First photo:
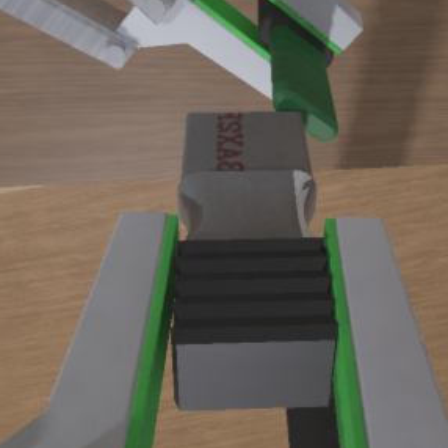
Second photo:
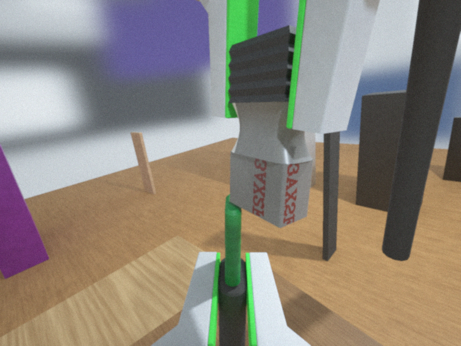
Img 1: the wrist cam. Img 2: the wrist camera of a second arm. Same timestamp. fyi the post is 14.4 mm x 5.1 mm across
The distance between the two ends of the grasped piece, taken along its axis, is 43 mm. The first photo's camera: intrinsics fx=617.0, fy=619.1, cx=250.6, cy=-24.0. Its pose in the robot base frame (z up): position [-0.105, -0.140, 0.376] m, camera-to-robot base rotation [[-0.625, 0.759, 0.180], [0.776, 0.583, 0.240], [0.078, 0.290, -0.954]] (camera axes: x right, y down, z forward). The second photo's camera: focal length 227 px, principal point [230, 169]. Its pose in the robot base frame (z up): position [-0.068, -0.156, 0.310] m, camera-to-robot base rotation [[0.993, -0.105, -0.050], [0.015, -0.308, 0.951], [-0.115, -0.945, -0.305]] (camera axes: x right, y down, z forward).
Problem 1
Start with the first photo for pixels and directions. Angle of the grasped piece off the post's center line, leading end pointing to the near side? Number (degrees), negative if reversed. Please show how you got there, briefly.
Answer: Leading end at [243, 136]
30 mm back along its center line: [250, 279]
If it were straight, that would be at [240, 271]
The difference has a component of 8.8 px to the far side
At about 5.5 px/mm, that's 8.8 / 5.5 = 1.6 mm
Its tail end leans asin(1.6 / 30) = 3° that way, so its leading end points to the near side
Answer: 3
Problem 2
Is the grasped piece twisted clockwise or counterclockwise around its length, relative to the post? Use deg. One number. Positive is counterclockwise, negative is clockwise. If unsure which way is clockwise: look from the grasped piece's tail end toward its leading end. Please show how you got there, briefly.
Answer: Across its leading end, its midline runs from [186, 137] to [300, 135]
Matched to the post, that would run from [198, 108] to [286, 163]
So it's rolled about 38° counterclockwise
Answer: 38
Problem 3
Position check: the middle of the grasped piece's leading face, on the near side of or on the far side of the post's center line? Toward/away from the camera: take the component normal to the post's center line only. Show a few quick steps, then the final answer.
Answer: The first photo: leading end at [243, 136], post at [306, 119]
The second photo: leading end at [265, 208], post at [233, 201]
Let g be the gap along the axis, d the offset away from the first photo's camera, and s the offset to the right in the first photo
s ≈ -11.5 mm
In the first photo it looks 1.6 mm out along the axis: 0.58 g + 0.81 d + 0.07 s = 1.6
In the second photo it looks -2.1 mm out along the axis: 0.9 g + 0.3 d + 0.33 s = -2.1
Solving: g = 1.2 mm, d = 2.1 mm
Answer: far side
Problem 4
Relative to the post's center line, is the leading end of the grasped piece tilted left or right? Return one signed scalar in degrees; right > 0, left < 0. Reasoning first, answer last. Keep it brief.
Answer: Leading end at [243, 136]
30 mm back along its center line: [250, 279]
If it were straight, that would be at [240, 271]
The difference has a component of 9.5 px right
At about 7.31 px/mm, that's 9.5 / 7.31 = 1.3 mm
Its tail end leans asin(1.3 / 30) = 2° that way, so its leading end points left
Answer: -2
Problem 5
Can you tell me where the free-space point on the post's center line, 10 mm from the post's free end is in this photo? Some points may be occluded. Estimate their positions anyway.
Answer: [311, 155]
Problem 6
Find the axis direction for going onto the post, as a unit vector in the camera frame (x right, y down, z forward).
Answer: [0.00, -0.37, 0.93]
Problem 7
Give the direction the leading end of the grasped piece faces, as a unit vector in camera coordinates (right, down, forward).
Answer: [-0.04, -0.42, 0.91]
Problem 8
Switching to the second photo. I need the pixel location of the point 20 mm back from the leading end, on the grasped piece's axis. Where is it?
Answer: [269, 138]
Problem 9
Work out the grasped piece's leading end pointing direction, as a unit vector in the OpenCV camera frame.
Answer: [-0.01, 0.97, 0.25]
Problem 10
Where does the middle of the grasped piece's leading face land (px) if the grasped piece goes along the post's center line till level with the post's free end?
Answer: [265, 212]
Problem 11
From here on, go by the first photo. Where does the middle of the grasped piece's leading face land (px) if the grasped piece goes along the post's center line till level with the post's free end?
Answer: [243, 132]
